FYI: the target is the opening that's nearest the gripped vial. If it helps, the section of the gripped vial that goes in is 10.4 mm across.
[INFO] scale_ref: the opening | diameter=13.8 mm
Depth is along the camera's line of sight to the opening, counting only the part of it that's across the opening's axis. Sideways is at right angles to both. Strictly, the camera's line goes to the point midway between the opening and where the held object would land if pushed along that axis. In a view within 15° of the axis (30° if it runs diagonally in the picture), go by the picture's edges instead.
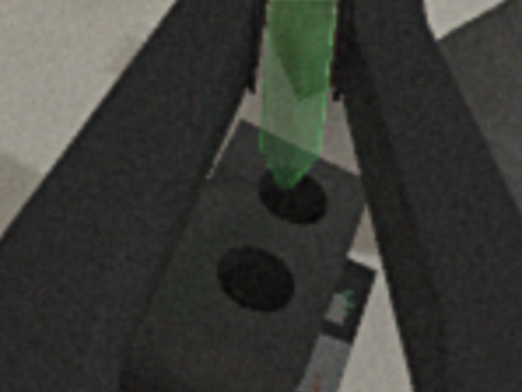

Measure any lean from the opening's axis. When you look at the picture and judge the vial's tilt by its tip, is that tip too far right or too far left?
The tip is too far right.

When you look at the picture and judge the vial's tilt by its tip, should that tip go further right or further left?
The tip should go further left.

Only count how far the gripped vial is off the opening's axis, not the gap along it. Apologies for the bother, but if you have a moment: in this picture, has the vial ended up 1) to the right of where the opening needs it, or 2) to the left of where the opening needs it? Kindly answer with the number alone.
2

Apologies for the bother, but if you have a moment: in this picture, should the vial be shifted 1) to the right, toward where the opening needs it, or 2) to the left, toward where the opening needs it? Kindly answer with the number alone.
1

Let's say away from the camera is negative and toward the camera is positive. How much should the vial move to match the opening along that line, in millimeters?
-3 mm

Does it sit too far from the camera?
No.
